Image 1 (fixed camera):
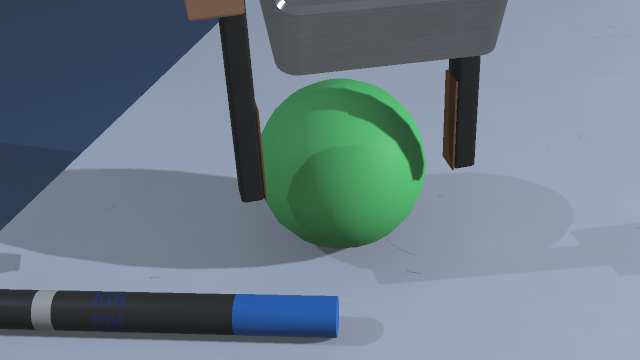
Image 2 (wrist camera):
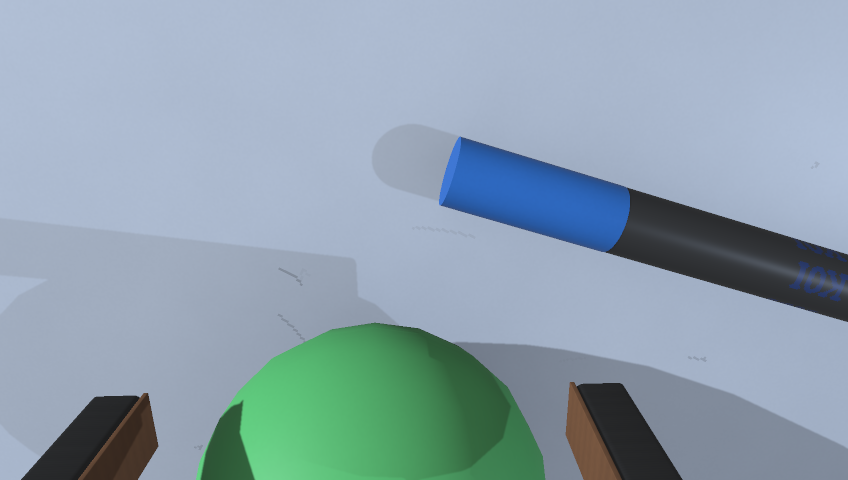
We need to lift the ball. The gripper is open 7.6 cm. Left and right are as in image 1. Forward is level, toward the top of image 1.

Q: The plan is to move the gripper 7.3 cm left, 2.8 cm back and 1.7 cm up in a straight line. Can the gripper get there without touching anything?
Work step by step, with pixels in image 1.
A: Path of the gripper's tip: [357, 177] to [159, 187]
Height above the table: 4.6 cm to 6.4 cm
After 1.6 cm, a finger hits the ball at [408, 157].
Answer: No.
